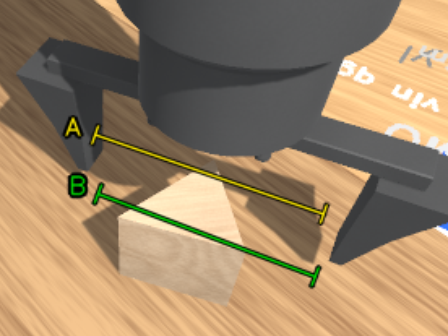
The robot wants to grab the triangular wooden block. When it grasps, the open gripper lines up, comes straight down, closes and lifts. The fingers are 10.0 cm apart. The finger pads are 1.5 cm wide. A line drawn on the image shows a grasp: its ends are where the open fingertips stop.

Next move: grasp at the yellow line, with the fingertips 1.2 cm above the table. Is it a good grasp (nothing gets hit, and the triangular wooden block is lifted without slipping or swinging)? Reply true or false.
false
